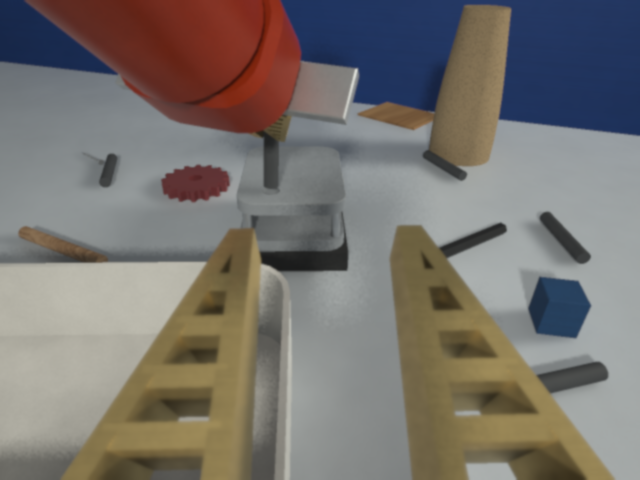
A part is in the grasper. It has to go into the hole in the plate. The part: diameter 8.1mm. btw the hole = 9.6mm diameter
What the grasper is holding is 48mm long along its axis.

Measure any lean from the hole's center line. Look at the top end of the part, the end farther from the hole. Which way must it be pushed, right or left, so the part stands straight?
Left
